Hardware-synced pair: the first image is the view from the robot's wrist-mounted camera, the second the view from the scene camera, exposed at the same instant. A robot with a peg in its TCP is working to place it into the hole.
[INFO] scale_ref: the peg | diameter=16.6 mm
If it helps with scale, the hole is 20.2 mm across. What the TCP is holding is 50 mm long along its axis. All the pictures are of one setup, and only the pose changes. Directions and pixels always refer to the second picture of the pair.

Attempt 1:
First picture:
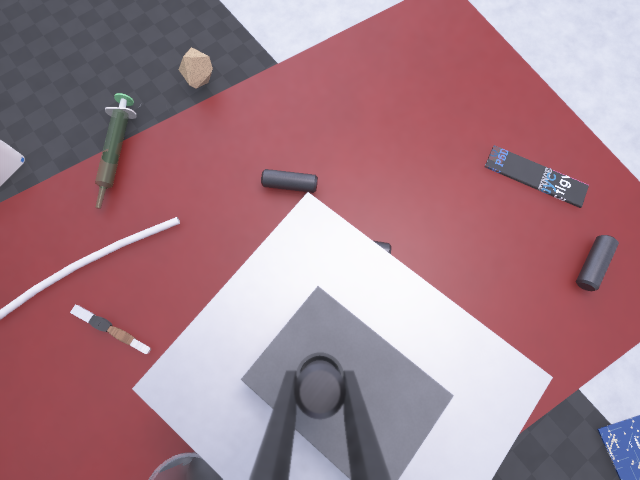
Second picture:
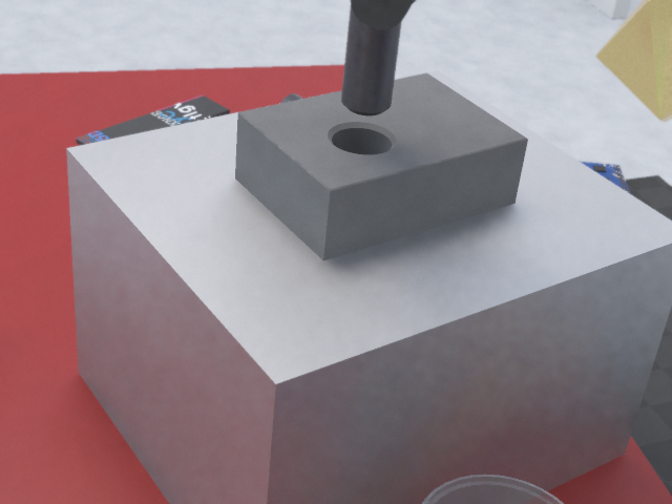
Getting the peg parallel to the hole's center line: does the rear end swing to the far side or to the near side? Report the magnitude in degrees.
0°

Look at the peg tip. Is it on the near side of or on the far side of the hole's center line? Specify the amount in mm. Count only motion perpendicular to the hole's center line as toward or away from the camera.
0.0 mm

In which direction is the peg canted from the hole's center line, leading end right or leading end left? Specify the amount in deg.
0°
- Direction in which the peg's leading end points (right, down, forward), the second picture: [-0.09, 0.83, 0.55]

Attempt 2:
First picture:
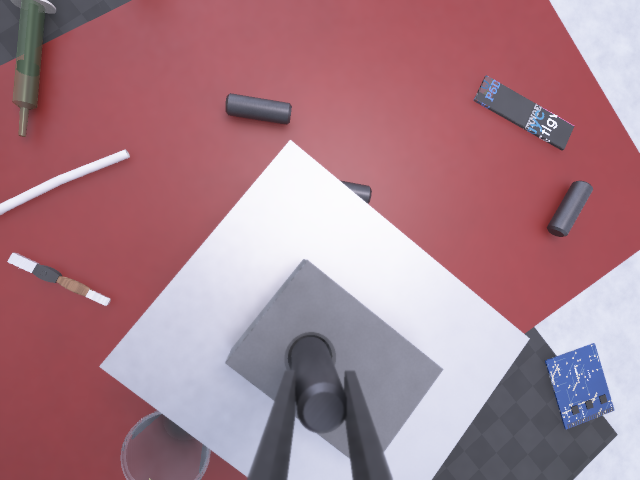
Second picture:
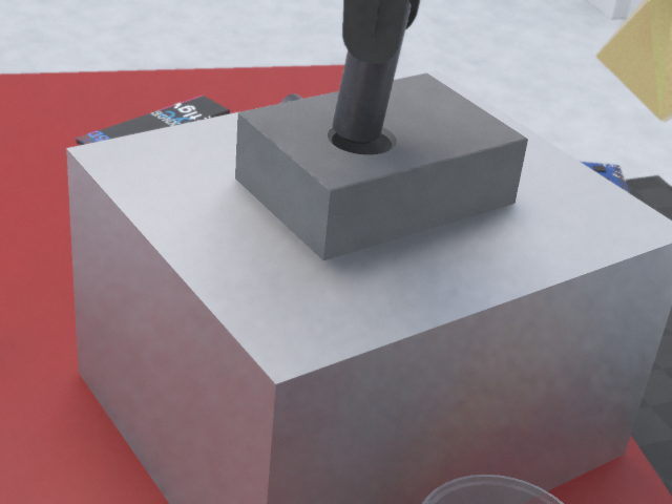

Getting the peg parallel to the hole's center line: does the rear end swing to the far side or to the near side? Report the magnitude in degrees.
2° to the far side

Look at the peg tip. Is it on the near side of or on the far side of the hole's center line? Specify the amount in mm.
0.1 mm to the far side

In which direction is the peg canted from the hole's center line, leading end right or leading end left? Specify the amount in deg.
5° left
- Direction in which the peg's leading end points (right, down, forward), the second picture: [-0.18, 0.80, 0.57]
